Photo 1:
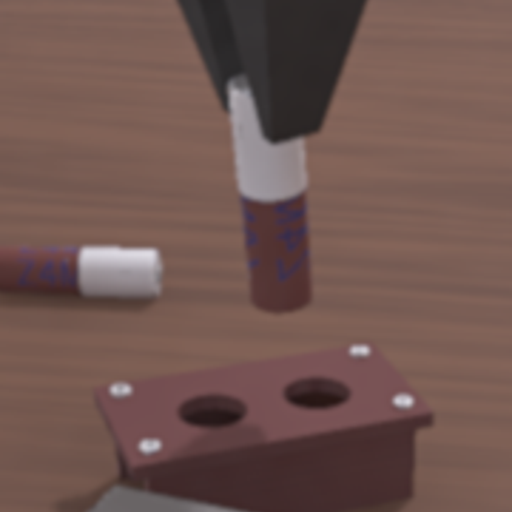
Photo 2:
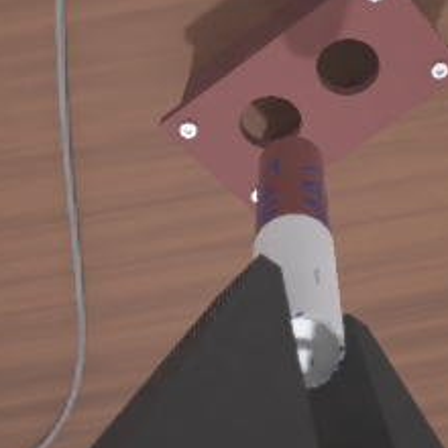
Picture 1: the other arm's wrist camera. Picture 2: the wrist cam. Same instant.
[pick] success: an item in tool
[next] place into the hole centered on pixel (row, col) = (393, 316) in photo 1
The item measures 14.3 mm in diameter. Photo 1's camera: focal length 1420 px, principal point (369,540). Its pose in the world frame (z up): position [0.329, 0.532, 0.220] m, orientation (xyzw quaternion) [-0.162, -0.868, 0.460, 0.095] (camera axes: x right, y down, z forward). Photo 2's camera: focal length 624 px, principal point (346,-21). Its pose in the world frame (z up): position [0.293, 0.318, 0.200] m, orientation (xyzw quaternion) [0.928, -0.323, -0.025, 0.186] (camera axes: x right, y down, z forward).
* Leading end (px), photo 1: (282,299)
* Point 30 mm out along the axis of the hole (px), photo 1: (316,276)
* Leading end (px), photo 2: (291,164)
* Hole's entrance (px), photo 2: (270,123)
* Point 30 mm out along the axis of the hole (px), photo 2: (265,201)
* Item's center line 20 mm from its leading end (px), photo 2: (292,222)
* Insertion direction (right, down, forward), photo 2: [-0.07, -0.36, 0.93]
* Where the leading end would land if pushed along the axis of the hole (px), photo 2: (292,99)
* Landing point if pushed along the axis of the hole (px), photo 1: (284,402)
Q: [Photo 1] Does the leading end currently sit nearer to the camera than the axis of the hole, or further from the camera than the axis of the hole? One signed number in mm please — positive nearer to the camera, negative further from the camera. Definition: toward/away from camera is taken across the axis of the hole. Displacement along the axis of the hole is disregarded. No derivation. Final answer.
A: 4.8
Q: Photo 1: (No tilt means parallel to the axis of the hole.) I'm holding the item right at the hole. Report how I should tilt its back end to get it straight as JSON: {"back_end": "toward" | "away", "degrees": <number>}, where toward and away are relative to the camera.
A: {"back_end": "away", "degrees": 5}
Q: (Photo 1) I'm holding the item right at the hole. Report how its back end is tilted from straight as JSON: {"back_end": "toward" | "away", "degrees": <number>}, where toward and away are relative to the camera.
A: {"back_end": "toward", "degrees": 5}
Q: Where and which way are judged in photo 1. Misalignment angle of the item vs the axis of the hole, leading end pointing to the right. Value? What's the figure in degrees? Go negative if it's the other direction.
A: 3
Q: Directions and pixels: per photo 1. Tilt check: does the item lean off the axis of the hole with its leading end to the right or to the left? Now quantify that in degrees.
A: 3 degrees right
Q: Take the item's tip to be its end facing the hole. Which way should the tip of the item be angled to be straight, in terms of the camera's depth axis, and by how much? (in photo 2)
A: Toward the camera, 6°
